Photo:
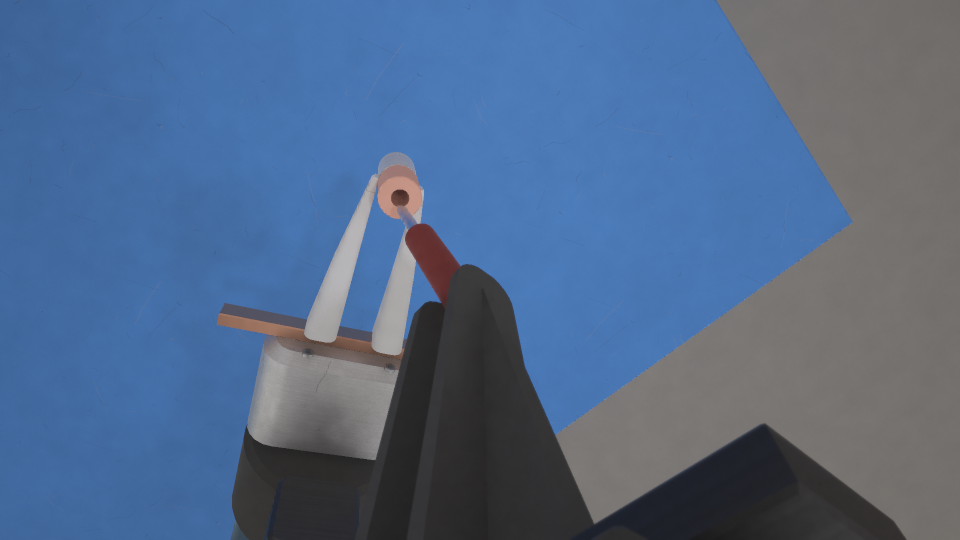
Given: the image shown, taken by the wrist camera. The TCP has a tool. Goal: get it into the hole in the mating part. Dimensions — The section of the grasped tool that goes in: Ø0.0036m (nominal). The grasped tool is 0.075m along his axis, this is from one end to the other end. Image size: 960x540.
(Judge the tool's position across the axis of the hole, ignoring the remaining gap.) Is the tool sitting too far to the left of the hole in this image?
Yes
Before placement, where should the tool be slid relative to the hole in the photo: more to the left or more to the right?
It should be slid more to the right.
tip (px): [398, 205]
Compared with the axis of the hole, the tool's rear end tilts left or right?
right
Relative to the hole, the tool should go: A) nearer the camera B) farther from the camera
A
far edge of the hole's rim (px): [401, 207]
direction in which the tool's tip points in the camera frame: [-0.36, -0.45, 0.81]
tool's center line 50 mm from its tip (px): [444, 273]
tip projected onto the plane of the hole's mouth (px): [397, 200]
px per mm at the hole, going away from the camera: 2.8
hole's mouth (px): [400, 198]
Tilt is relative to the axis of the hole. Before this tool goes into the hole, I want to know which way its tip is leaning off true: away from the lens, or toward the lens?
Toward the lens
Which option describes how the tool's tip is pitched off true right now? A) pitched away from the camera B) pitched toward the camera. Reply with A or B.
B
